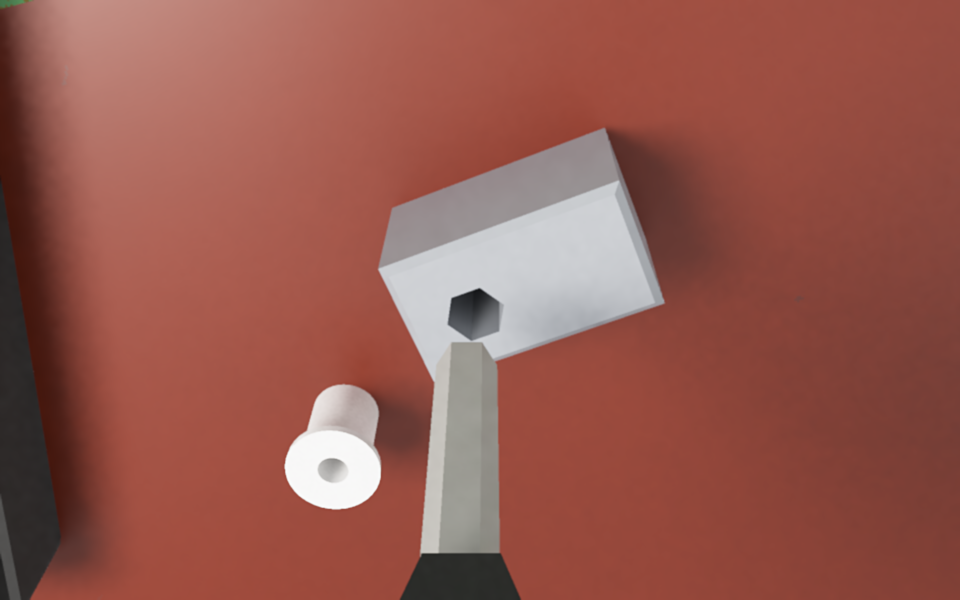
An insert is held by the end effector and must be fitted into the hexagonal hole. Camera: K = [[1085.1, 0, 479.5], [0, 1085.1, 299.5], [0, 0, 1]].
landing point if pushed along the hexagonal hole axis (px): [470, 298]
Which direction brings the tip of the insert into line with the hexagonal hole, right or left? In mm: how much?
right, 1.1 mm
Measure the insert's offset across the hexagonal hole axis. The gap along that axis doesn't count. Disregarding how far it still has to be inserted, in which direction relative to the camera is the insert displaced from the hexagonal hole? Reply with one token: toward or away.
toward
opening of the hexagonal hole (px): [475, 314]
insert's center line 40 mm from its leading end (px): [461, 516]
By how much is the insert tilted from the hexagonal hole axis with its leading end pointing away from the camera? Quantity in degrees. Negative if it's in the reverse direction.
0
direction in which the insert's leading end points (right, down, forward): [0.01, -0.46, 0.89]
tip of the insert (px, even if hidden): [466, 363]
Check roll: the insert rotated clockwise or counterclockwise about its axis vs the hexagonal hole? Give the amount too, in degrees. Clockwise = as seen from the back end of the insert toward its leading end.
clockwise, 23 deg
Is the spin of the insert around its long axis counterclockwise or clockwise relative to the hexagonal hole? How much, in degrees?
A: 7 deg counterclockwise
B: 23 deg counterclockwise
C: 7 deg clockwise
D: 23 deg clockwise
D
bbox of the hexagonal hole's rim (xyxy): [447, 288, 503, 340]
